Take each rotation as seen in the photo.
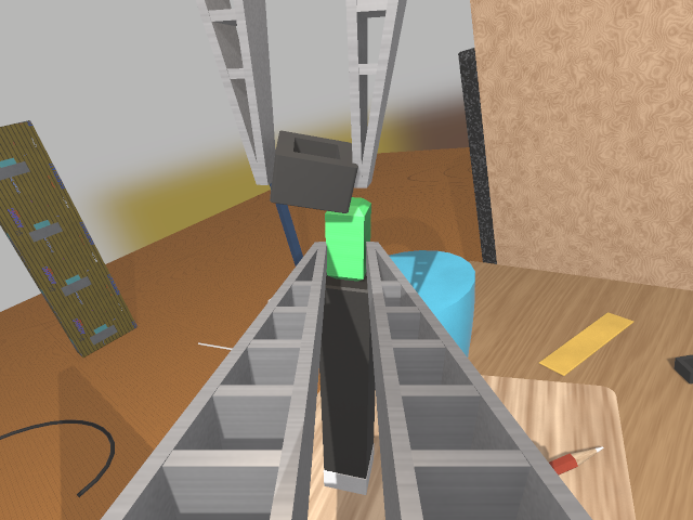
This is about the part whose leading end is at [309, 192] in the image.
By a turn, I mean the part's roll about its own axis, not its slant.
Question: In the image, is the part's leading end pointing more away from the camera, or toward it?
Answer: away
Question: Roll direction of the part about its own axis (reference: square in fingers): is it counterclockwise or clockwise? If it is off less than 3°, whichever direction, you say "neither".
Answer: counterclockwise
